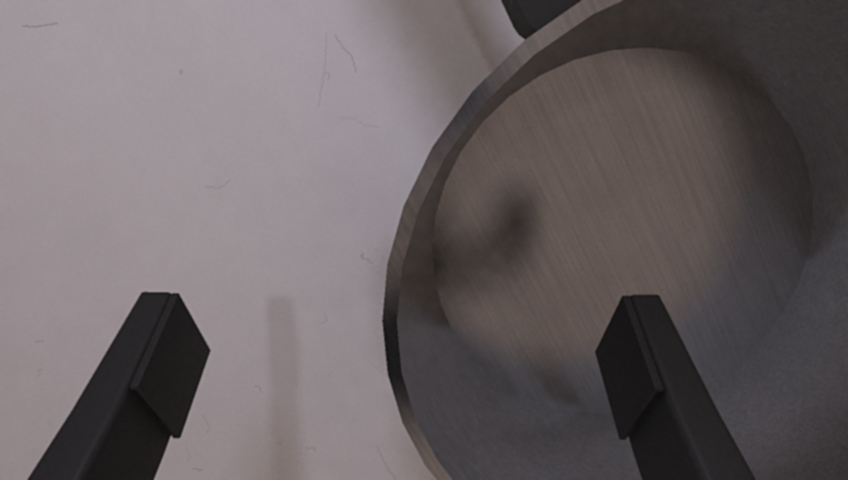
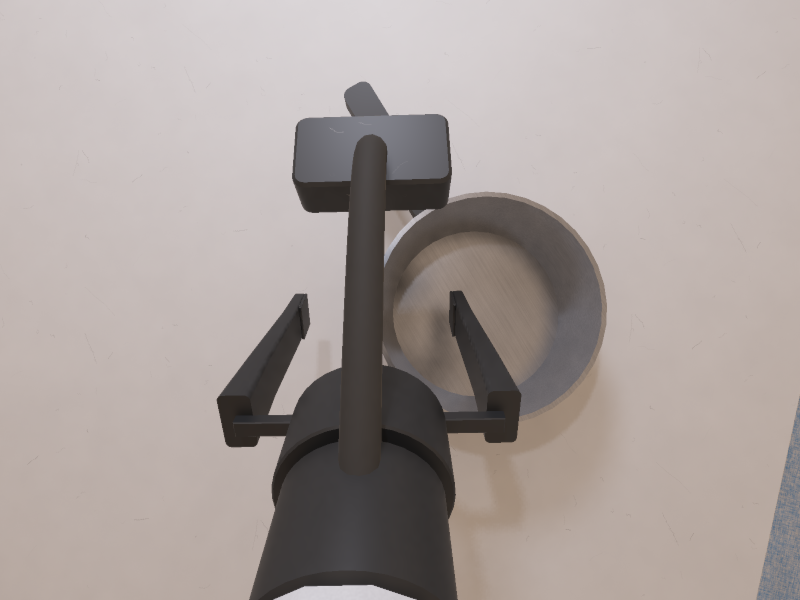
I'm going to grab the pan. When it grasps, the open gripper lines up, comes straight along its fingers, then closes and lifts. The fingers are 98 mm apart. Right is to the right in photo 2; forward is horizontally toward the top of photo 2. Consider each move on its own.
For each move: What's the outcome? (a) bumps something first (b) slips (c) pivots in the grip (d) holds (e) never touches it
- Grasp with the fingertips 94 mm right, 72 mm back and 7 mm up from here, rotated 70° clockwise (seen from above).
e
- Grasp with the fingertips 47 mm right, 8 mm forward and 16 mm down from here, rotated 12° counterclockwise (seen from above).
a
